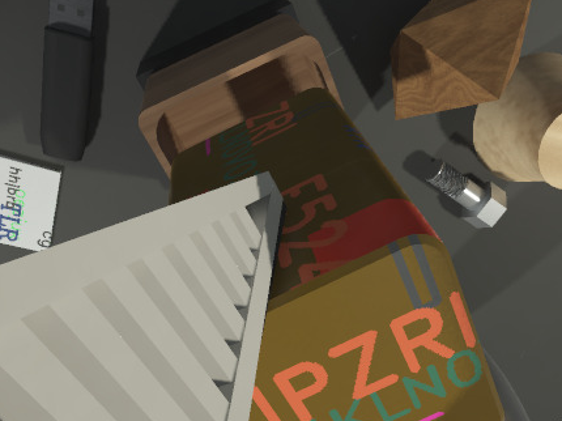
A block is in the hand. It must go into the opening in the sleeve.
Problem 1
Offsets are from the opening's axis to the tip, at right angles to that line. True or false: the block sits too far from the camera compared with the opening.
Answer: False

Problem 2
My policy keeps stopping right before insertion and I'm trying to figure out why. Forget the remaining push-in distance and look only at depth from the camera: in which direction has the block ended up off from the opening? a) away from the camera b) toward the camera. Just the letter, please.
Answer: b

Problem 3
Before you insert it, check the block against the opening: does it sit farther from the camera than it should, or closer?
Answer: Closer

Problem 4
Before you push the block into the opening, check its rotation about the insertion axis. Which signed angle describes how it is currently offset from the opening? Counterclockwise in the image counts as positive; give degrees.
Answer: +1.8°

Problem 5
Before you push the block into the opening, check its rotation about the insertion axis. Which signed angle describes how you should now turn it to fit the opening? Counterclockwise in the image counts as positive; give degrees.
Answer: -1.8°

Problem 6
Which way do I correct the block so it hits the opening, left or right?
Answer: left

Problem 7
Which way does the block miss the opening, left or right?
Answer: right
